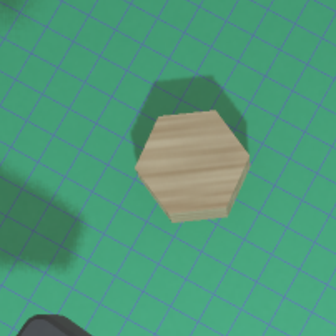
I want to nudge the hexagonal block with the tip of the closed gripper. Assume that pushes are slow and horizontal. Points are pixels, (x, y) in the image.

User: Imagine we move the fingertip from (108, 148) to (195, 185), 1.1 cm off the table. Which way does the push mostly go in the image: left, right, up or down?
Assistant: right

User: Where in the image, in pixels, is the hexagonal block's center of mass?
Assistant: (193, 167)

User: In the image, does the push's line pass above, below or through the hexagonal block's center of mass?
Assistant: Below it

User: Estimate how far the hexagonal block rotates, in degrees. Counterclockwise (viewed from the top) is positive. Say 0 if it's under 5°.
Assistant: 29
